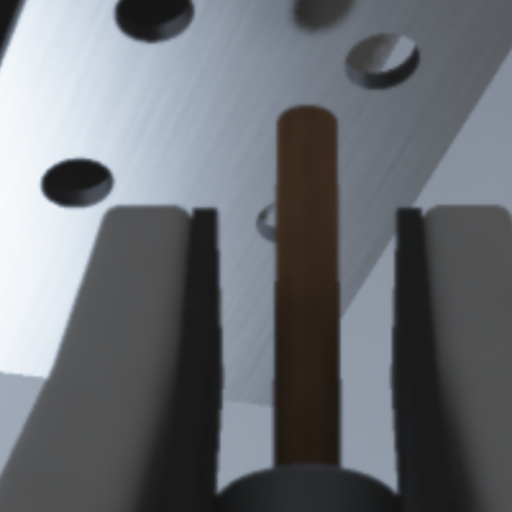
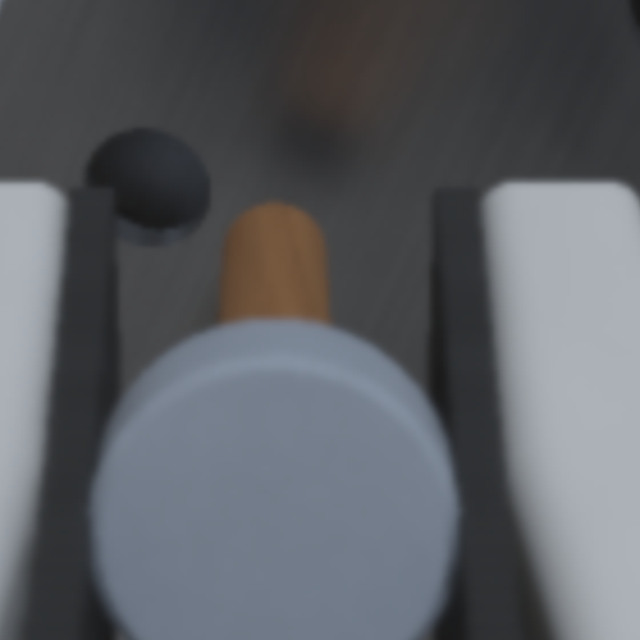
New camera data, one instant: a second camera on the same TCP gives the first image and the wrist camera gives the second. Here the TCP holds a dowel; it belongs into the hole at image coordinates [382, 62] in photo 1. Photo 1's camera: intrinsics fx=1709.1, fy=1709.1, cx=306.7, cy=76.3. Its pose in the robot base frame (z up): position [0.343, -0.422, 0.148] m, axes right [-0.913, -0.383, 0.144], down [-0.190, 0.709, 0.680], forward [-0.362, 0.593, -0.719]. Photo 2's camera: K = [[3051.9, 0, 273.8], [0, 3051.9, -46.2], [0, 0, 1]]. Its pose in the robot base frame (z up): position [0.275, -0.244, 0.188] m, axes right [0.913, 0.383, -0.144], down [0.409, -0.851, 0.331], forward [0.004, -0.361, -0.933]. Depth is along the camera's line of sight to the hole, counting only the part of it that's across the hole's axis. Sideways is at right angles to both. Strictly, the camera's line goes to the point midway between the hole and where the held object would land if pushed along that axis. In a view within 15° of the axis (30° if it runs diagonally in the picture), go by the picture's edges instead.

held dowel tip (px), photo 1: [307, 122]
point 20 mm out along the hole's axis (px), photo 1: [420, 207]
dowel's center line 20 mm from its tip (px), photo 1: [307, 304]
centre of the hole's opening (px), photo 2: [147, 188]
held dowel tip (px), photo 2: [274, 254]
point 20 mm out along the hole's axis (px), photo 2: [78, 338]
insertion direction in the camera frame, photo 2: [0.14, -0.33, 0.93]
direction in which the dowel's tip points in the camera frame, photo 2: [0.00, -0.17, 0.99]
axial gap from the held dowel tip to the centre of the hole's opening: 7.7 mm
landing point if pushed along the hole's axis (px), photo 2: [292, 199]
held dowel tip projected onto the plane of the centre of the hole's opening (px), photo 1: [296, 69]
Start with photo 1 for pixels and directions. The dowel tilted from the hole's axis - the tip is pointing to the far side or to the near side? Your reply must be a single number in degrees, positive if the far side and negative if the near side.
-8.2
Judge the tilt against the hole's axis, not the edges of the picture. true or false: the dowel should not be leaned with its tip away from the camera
false
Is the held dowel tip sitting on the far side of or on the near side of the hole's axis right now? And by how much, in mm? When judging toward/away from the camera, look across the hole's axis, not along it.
1.7 mm to the near side
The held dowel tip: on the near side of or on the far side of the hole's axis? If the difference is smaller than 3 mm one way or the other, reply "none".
none
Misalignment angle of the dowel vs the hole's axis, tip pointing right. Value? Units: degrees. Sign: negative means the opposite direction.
9.8
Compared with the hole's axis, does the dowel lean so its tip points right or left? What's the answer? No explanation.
right
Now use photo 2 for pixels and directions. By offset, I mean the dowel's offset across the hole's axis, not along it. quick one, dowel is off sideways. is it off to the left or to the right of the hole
to the right
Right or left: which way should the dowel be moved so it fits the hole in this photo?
left
